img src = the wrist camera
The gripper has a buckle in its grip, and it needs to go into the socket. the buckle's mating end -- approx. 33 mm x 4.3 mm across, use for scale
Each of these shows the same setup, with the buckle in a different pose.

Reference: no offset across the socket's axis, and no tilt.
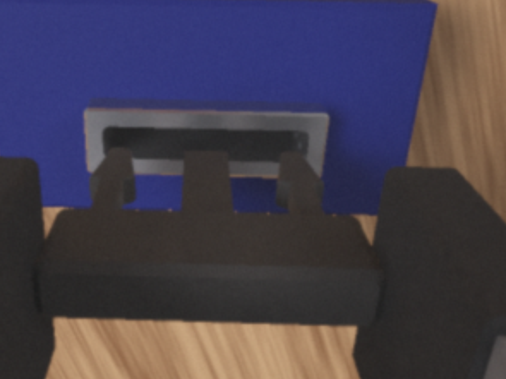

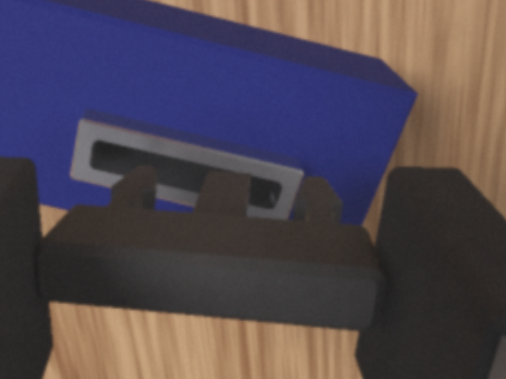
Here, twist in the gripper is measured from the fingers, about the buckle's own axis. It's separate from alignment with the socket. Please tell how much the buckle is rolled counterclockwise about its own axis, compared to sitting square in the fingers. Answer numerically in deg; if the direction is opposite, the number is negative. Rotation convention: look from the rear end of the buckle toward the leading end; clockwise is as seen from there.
0
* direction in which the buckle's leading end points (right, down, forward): [0.15, -0.37, 0.92]

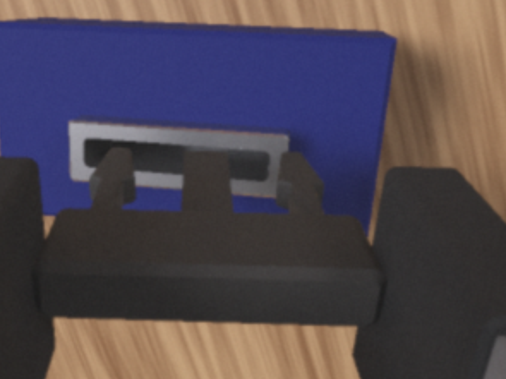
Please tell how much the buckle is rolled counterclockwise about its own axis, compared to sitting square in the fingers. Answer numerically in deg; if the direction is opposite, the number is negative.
0
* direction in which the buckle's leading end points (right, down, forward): [0.03, -0.48, 0.88]

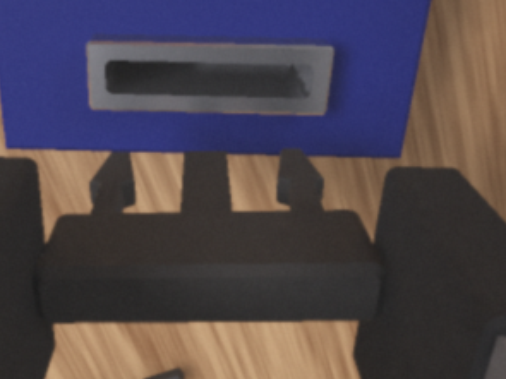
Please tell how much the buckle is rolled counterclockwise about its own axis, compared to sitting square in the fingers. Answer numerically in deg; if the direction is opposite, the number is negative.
+3
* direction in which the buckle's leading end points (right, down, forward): [0.03, -0.48, 0.88]

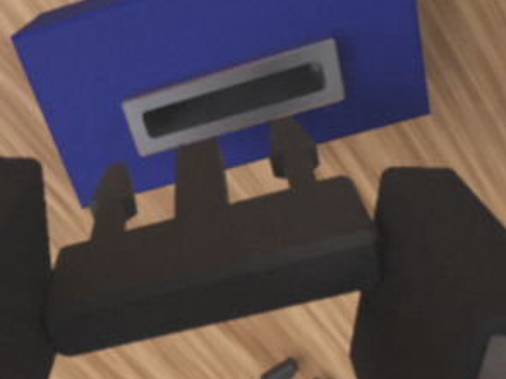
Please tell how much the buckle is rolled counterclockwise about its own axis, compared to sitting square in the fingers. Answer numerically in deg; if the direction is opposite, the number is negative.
+17
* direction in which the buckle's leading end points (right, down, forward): [0.00, -0.53, 0.85]

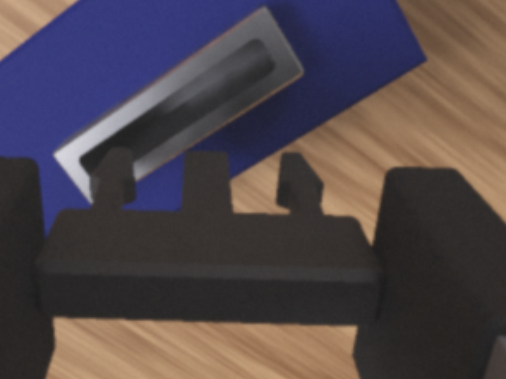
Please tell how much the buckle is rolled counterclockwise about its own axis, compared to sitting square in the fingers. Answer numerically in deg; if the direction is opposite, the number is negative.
0
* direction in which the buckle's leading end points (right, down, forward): [0.03, -0.48, 0.88]

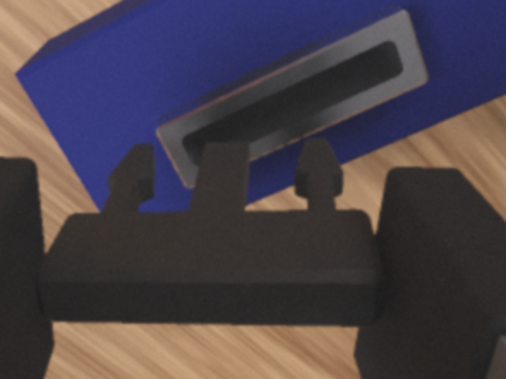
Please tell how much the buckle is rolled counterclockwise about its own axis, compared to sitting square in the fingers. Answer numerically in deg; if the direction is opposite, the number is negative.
+6
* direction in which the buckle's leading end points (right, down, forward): [0.14, -0.53, 0.84]

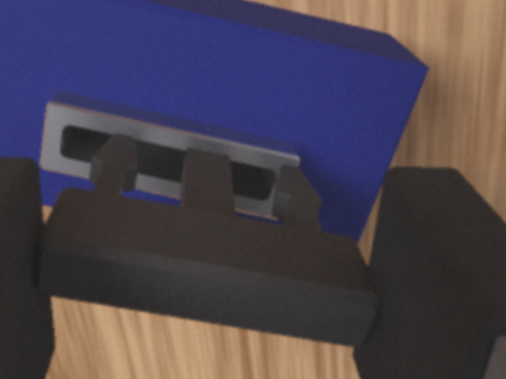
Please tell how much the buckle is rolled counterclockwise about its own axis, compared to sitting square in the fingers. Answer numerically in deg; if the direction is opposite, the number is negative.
-10
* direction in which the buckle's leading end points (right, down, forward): [0.03, -0.48, 0.88]
